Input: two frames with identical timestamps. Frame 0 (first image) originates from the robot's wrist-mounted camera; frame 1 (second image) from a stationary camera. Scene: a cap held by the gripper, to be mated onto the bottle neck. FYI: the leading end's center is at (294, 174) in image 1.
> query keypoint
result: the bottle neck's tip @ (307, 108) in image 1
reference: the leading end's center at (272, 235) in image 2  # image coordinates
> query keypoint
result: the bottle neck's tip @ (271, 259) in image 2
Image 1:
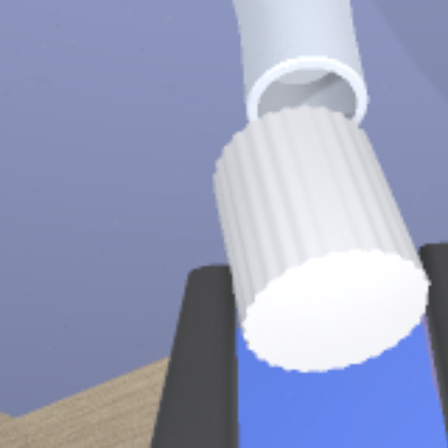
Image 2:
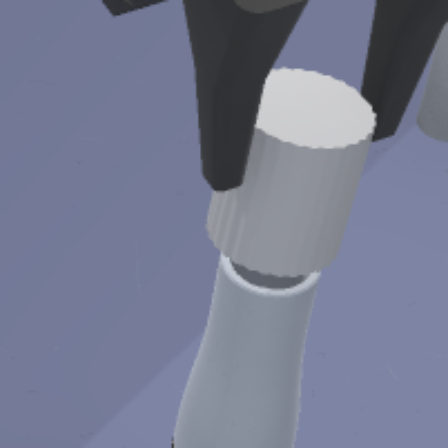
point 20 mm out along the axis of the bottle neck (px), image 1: (319, 198)
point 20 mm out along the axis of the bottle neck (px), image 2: (286, 187)
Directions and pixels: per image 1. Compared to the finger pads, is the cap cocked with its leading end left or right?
left
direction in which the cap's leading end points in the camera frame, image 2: [-0.12, 0.72, 0.68]
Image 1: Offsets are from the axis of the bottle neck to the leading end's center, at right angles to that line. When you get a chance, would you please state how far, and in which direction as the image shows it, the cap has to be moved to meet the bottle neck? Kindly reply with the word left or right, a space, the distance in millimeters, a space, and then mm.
right 3.6 mm
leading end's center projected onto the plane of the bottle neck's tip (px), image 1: (288, 126)
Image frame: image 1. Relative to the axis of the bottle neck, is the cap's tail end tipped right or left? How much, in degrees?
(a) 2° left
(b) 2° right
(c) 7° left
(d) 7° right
d
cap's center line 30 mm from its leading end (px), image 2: (306, 108)
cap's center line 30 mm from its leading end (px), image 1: (337, 315)
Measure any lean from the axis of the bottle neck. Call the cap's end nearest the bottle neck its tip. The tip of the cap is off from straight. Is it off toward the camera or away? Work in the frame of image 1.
away
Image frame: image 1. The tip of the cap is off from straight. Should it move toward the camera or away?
toward
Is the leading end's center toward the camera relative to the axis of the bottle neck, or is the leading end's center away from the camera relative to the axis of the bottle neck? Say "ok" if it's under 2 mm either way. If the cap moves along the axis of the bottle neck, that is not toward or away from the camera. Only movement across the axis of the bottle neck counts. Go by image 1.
away
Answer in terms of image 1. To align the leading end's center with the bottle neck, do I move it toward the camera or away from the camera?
toward
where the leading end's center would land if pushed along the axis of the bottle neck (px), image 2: (264, 275)
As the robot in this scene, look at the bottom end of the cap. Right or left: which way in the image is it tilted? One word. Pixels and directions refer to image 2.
left
